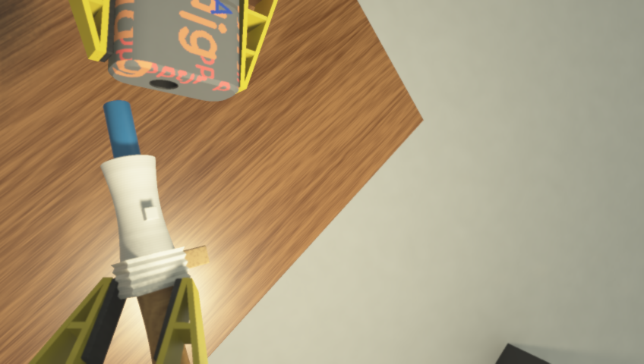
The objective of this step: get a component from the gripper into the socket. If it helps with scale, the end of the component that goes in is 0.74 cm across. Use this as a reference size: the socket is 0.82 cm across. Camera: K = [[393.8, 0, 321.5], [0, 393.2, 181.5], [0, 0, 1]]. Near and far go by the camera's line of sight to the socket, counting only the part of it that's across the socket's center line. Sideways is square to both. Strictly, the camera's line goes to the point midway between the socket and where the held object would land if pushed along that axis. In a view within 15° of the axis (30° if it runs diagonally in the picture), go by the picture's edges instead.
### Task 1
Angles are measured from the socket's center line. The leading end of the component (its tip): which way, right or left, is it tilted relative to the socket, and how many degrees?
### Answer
Left, 12.2°
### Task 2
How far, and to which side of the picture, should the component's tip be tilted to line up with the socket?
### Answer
12.2° to the right
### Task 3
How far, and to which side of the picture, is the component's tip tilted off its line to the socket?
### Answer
12.2° to the left
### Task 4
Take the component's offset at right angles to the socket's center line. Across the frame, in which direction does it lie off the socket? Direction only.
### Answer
left
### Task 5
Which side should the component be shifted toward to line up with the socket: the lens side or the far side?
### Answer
the far side
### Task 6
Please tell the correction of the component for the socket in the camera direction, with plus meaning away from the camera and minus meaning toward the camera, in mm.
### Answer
+4 mm
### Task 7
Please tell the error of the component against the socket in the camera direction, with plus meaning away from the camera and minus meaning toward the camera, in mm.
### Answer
-4 mm
